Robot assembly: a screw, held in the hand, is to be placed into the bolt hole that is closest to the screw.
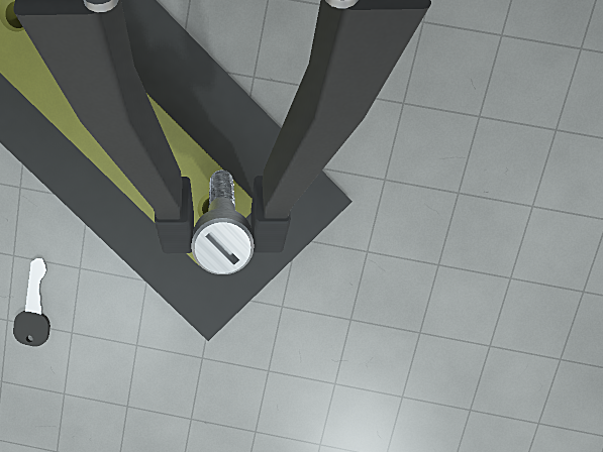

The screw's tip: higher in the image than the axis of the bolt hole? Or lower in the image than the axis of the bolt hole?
Higher
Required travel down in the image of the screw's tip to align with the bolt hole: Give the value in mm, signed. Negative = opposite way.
+12
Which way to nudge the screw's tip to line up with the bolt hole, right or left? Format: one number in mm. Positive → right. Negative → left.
-3
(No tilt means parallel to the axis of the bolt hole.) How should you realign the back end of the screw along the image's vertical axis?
Tilt it up
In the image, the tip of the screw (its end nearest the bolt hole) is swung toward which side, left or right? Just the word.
left
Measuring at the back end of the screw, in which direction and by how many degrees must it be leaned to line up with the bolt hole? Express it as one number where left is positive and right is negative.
+3.3°
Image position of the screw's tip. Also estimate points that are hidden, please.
(221, 181)
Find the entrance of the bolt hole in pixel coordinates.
(213, 208)
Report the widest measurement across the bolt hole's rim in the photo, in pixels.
25 px
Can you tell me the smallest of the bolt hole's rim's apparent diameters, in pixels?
24 px
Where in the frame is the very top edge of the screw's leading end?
(221, 169)
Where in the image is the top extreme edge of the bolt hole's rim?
(213, 196)
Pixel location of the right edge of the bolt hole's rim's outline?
(226, 208)
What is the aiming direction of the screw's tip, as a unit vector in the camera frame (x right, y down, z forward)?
[0.01, -0.49, 0.87]
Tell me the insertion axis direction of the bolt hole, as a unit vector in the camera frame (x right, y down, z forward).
[0.07, -0.19, 0.98]
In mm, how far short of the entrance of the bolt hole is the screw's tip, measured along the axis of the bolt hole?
Hard to tell from nearly end-on: about 0 to 5 mm. A look from the side would settle it.
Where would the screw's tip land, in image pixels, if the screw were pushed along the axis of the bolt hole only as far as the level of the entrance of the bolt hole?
(221, 181)
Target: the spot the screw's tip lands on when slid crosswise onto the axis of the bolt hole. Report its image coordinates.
(213, 209)
